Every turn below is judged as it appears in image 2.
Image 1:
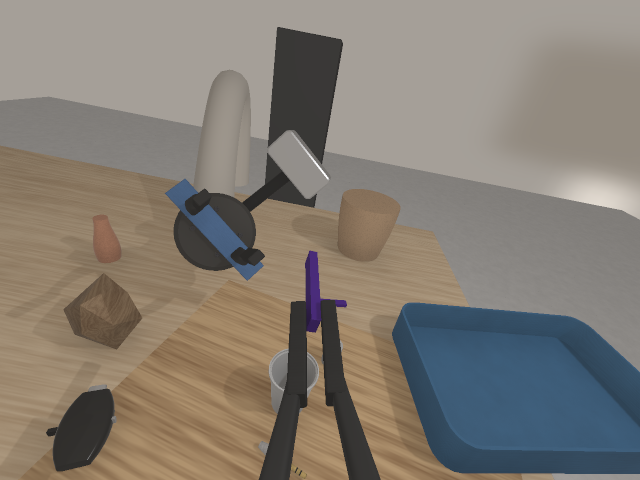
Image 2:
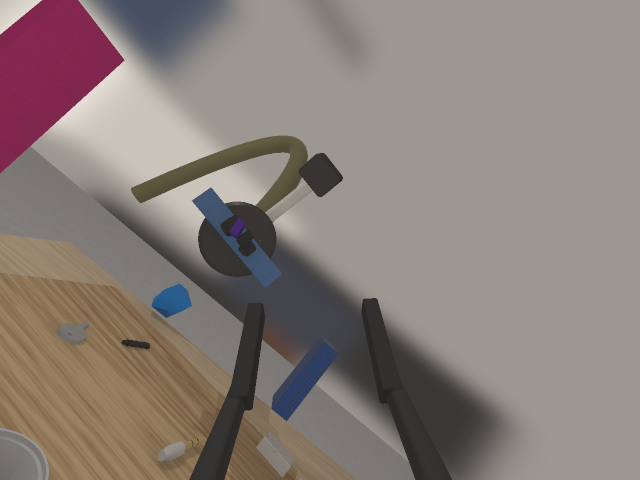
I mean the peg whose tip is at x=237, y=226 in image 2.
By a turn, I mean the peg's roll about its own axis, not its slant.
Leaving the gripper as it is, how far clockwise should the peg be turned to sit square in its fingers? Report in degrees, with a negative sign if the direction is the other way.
+18
